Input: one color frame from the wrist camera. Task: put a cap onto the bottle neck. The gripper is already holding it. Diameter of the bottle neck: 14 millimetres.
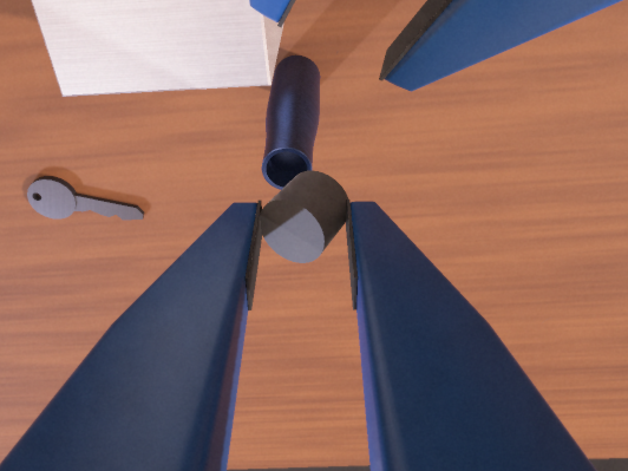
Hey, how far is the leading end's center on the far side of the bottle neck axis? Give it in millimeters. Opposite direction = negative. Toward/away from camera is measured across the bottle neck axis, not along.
2.9

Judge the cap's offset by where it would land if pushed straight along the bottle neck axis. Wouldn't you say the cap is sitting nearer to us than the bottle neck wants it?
No

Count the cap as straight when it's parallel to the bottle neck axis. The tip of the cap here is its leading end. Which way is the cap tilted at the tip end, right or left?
Right

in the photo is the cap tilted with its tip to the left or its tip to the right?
right

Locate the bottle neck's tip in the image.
[286, 170]

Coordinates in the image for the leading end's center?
[319, 200]

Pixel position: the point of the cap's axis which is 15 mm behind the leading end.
[292, 230]

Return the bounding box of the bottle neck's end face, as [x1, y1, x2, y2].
[261, 147, 312, 191]

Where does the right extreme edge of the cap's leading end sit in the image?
[350, 210]

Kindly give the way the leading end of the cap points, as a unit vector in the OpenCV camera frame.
[0.45, -0.46, 0.76]

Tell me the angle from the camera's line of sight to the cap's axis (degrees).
41 degrees

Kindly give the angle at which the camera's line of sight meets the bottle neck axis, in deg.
31 degrees

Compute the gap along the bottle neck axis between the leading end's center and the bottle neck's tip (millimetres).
9.7 mm

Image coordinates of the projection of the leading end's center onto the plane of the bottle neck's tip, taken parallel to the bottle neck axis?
[319, 180]
